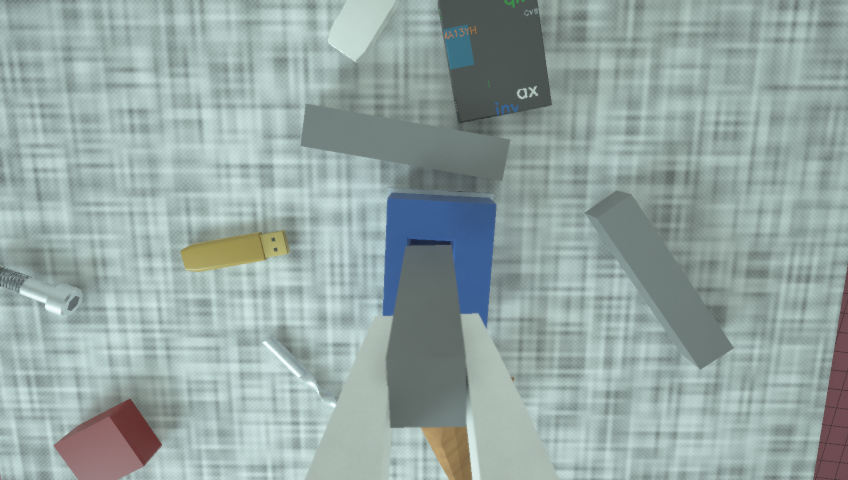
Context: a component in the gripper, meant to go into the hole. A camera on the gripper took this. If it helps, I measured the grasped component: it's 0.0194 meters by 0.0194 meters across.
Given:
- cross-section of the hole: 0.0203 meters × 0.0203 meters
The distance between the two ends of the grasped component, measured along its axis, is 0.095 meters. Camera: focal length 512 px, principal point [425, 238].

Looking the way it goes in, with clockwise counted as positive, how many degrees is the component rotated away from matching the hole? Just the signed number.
-4.5
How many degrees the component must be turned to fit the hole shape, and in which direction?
4.5° clockwise
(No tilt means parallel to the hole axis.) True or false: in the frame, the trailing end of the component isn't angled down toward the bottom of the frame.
False
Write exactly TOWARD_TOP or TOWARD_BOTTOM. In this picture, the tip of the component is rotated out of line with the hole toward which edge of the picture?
TOWARD_TOP
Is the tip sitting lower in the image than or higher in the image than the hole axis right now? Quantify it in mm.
1.8 mm higher
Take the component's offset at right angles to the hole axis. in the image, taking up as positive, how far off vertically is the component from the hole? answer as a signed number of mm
+1.8 mm
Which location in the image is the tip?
[429, 267]
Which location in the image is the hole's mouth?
[430, 262]
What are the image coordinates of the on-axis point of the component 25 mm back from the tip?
[428, 288]
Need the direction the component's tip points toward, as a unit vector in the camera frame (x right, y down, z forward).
[0.01, -0.27, 0.96]
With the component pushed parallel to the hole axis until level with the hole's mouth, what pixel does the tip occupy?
[429, 258]
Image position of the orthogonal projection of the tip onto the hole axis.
[430, 271]
